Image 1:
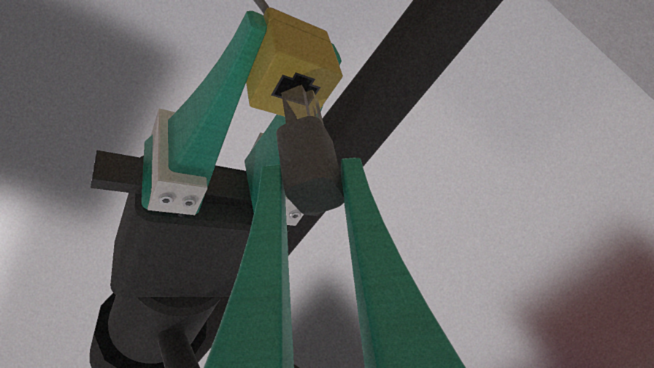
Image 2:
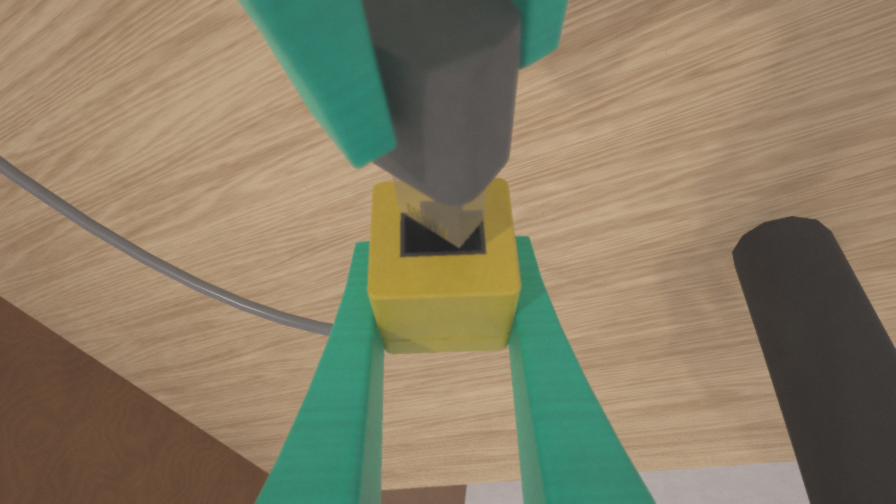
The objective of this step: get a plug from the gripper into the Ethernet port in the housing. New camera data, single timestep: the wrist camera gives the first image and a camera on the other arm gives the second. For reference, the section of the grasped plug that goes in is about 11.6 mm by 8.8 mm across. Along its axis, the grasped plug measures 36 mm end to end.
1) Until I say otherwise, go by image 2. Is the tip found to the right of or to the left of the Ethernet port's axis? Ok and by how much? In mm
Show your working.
Tip at (441, 214), Ethernet port at (442, 233)
Gap along the axis ≈ 4.7 mm
Pushed straight in, it lands at (442, 231)
Its miss has a component of 0.1 px right
Scale that way ≈ 6.19 px/mm
Offset = 0.1 / 6.19 = 0.0 mm
Answer: 0.0 mm

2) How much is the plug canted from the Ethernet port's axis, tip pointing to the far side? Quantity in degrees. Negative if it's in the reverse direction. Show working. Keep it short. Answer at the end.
If it were straight, the plug would be seen about 36° from end-on
It's seen about 33° from end-on
Its rear end leans 36 - 33 = 3° to the near side, so its tip points to the far side
Answer: 3

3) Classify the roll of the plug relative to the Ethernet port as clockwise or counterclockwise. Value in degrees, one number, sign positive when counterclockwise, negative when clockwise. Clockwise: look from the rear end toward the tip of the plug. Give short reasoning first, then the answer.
Across its tip, its midline runs from (412, 196) to (472, 233)
Matched to the Ethernet port, that would run from (404, 216) to (479, 212)
So it's rolled about 39° clockwise
Answer: -39

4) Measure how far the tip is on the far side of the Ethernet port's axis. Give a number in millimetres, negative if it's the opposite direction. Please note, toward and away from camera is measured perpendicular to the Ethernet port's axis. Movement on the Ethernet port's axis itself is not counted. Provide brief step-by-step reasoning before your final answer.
Image 2: tip at (441, 214), Ethernet port at (442, 233)
Image 1: tip at (298, 100), Ethernet port at (295, 91)
Let g be the gap along the axis, d the offset away from image 2's camera, and s the offset to the right in image 2
s ≈ 0.0 mm
In image 2 it looks 2.8 mm out along the axis: 0.56 g + 0.83 d = 2.8
In image 1 it looks 3.0 mm out along the axis: 0.67 g - 0.59 d + 0.46 s = 3.0
Solving: g = 4.7 mm, d = 0.2 mm
Answer: 0.2

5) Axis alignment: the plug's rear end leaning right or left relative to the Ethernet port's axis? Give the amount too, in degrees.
Left, 1°
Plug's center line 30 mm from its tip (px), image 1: (313, 180)
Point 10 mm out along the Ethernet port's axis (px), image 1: (301, 113)
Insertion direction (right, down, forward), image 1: [-0.21, -0.80, 0.56]
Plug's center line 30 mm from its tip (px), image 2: (428, 58)
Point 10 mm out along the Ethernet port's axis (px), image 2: (440, 194)
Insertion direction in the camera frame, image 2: [0.01, 0.53, 0.85]
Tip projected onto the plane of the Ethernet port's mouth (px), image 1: (296, 90)
